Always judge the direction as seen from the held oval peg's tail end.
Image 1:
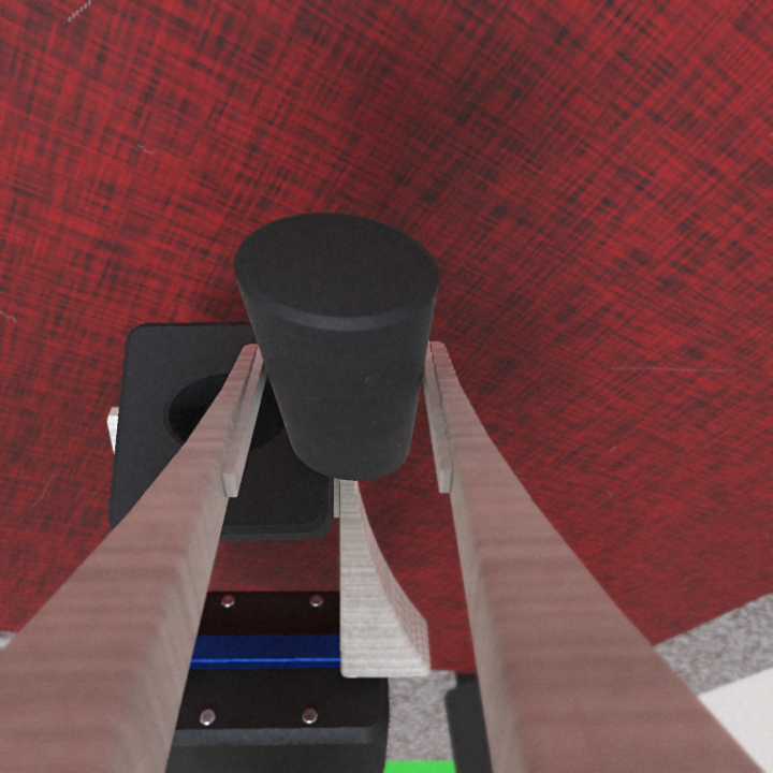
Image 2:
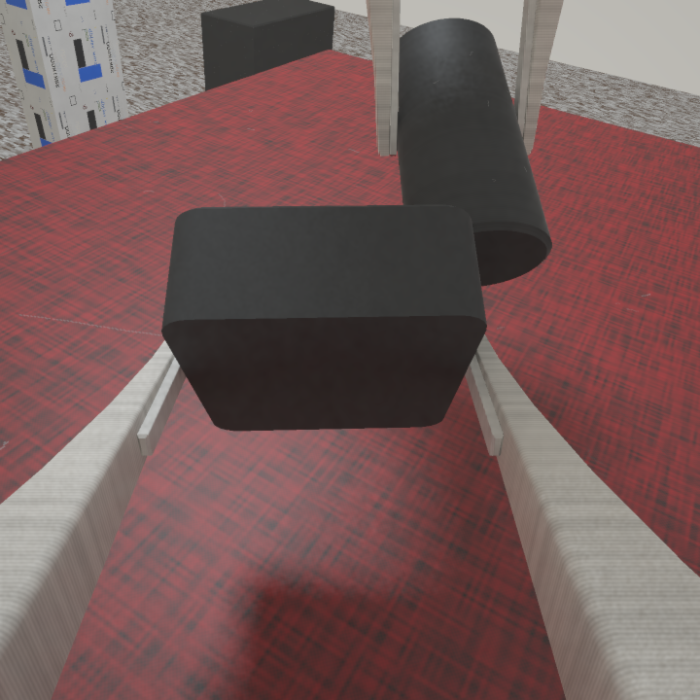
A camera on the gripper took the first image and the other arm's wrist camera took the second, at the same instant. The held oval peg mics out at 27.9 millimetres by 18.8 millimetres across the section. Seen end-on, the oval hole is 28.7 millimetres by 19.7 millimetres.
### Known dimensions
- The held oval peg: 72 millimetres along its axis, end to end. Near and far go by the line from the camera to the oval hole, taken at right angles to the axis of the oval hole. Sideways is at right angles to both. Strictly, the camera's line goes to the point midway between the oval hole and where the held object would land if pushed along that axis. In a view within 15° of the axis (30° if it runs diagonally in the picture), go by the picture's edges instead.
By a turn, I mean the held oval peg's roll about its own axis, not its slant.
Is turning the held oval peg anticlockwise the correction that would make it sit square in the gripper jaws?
Yes
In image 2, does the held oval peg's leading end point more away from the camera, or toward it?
Toward
